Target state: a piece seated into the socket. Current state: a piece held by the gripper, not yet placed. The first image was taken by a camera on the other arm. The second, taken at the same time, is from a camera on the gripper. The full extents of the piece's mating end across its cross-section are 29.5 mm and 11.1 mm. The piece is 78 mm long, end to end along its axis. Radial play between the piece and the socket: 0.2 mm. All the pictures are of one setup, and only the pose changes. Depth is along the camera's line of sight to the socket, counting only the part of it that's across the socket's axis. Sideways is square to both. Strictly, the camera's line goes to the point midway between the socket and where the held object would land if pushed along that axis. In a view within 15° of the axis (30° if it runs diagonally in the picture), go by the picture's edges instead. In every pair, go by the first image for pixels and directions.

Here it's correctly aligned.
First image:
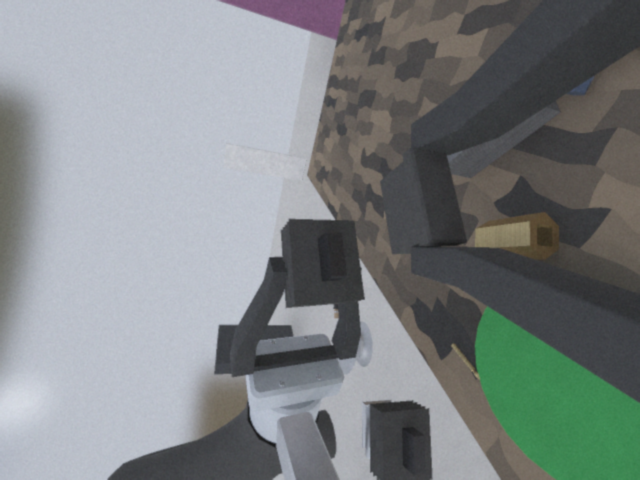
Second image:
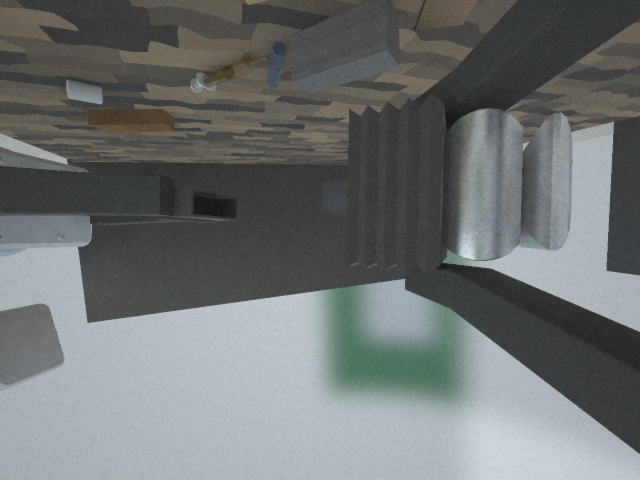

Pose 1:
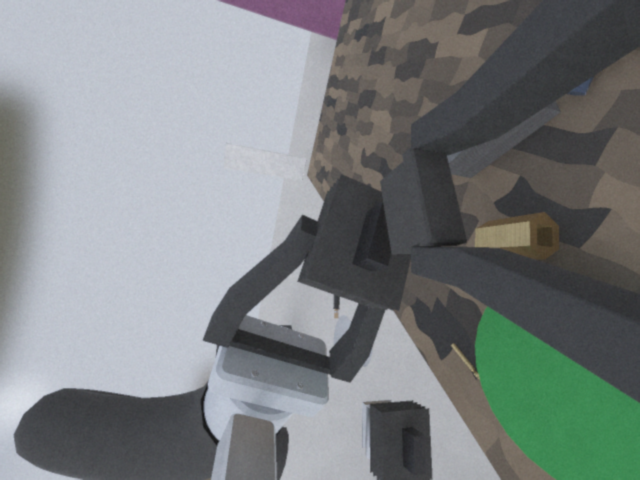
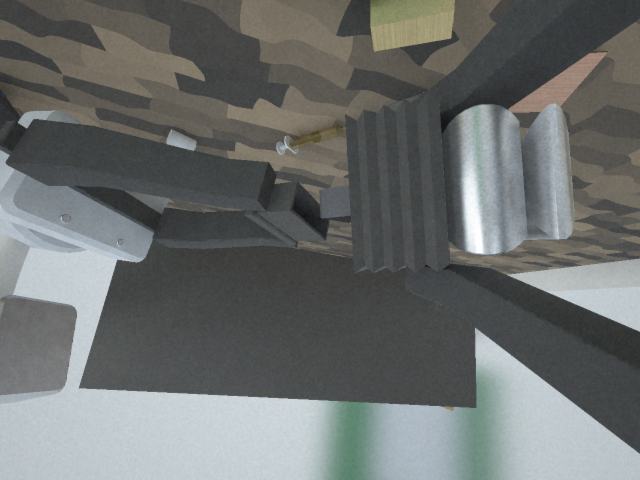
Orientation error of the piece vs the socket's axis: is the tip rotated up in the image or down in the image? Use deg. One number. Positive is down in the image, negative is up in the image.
2

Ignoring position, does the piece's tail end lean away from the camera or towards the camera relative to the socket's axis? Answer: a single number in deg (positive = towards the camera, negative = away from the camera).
-7
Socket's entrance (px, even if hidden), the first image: [399, 217]
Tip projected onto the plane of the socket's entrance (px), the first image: [400, 225]
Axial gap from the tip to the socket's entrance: 12.3 mm

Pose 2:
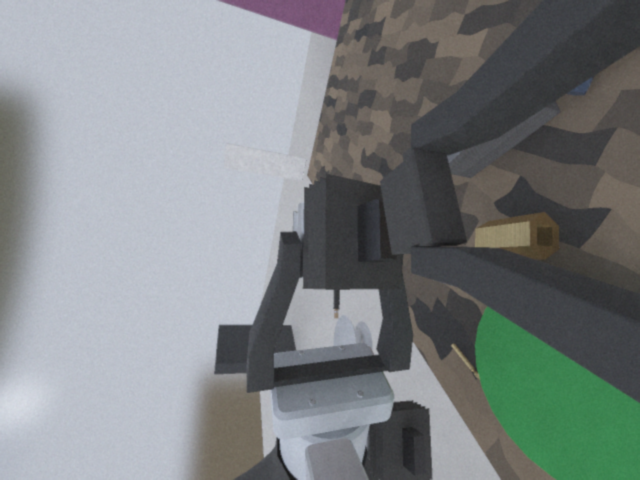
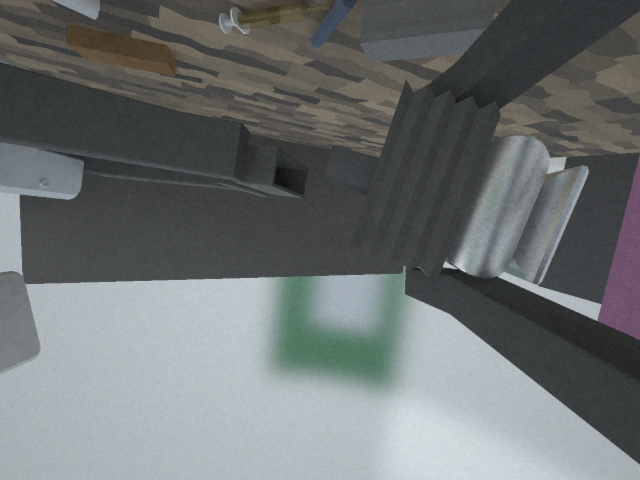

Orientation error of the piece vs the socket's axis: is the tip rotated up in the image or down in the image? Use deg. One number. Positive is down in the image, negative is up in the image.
12

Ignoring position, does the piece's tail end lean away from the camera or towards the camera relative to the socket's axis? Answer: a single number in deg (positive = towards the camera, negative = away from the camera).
4
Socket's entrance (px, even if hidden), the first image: [399, 217]
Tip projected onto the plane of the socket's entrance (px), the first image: [409, 217]
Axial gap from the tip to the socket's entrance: 16.7 mm

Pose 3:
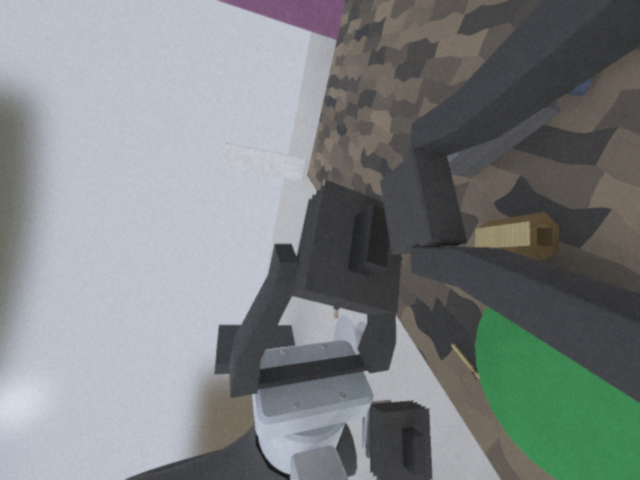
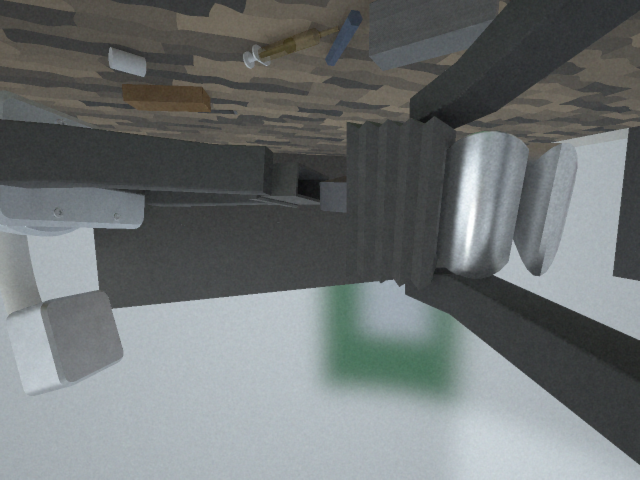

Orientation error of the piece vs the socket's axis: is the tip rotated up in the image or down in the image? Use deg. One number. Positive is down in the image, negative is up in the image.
1

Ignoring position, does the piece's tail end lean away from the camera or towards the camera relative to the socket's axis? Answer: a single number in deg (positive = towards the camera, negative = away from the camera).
2
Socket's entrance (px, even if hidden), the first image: [399, 217]
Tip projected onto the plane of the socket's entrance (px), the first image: [395, 227]
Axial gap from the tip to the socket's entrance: 12.2 mm

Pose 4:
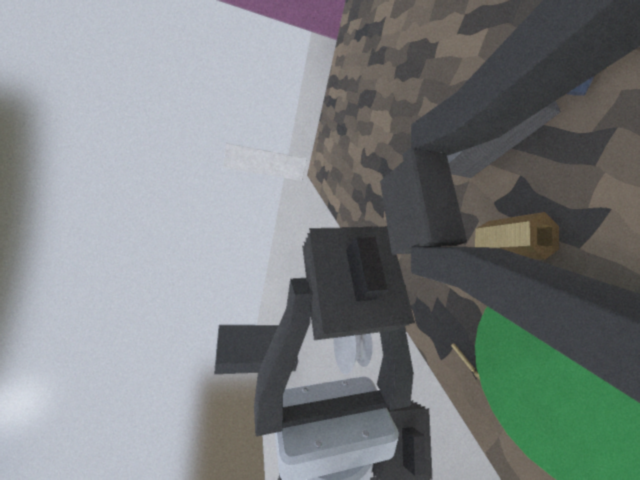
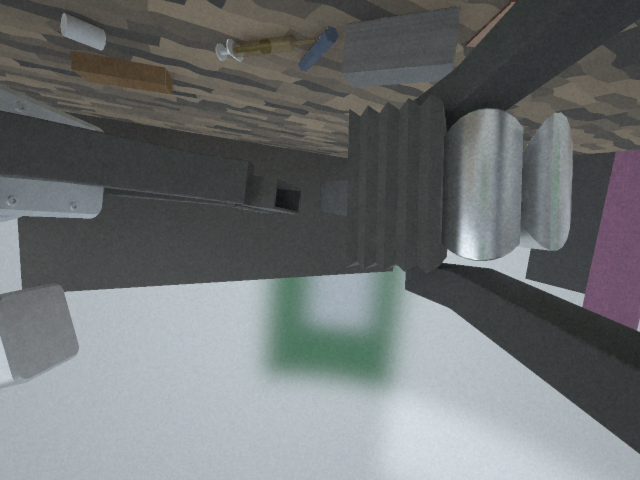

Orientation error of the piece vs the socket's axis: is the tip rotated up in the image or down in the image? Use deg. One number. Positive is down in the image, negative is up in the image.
-11

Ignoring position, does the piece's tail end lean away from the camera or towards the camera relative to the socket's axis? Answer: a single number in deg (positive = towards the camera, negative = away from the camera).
-3
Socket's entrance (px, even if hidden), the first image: [399, 217]
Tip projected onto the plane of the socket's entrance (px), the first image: [404, 249]
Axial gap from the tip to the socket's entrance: 26.8 mm

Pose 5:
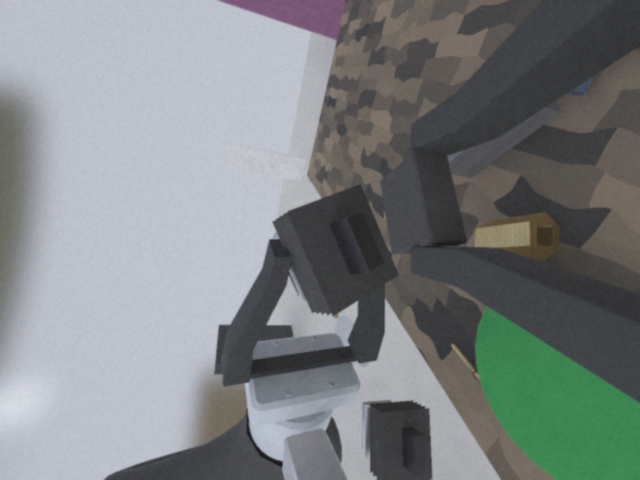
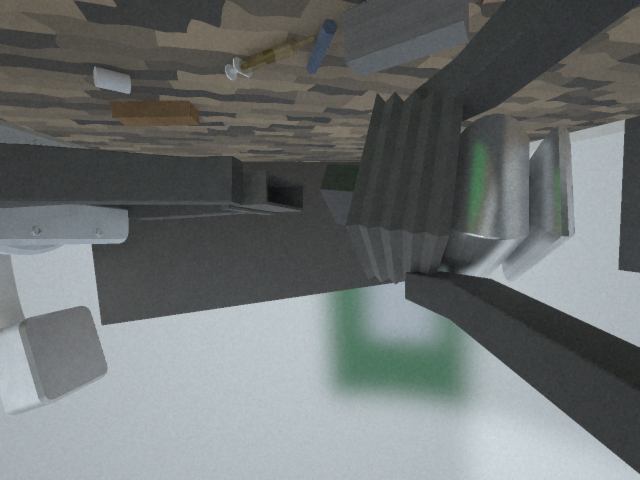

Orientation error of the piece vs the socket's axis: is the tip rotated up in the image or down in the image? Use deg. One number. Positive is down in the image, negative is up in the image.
9

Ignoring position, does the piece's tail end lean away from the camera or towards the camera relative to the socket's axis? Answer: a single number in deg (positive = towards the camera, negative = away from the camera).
3
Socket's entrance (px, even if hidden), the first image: [399, 217]
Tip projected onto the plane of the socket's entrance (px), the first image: [394, 225]
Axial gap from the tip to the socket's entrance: 24.2 mm
